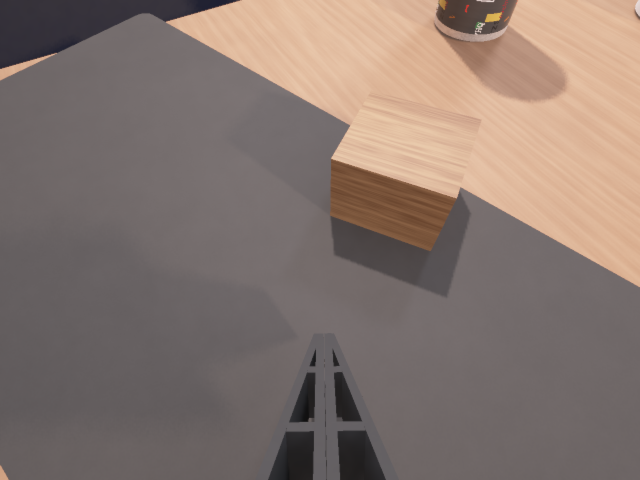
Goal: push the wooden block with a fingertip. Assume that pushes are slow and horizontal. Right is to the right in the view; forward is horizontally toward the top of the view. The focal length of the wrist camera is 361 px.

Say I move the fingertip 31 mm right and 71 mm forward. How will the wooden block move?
It slides along with almost no turn.

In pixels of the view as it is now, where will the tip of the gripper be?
(391, 194)

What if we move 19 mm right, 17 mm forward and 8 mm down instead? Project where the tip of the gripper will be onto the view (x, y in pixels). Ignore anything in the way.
(370, 311)

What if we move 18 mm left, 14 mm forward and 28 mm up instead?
(267, 280)
